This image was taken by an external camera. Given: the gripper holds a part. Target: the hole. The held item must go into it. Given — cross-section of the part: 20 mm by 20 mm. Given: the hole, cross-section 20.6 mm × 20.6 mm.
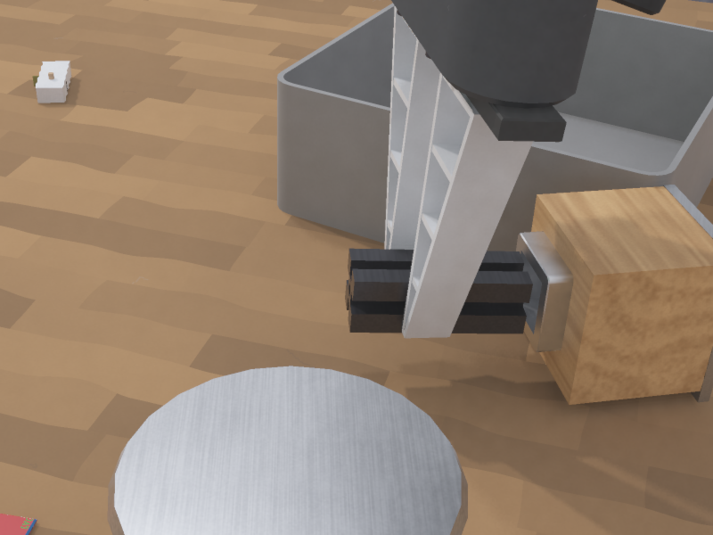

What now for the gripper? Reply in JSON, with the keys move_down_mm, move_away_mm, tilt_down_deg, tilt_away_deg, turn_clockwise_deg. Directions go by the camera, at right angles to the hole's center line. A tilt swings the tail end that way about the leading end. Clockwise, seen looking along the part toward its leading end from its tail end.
{"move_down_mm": 0.0, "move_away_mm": -0.1, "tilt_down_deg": 5, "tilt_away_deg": -4, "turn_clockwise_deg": 0}
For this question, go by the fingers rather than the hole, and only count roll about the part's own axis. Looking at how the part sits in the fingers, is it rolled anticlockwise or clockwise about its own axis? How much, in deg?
0°
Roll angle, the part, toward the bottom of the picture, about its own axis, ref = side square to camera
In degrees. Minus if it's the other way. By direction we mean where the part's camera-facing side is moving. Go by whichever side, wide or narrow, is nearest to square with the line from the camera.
34
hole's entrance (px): (527, 292)
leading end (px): (521, 292)
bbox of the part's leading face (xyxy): [510, 251, 533, 334]
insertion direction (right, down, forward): [0.98, -0.07, 0.19]
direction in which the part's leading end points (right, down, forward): [0.99, 0.02, 0.12]
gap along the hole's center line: 2.2 mm
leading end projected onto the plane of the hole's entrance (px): (527, 291)
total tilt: 7°
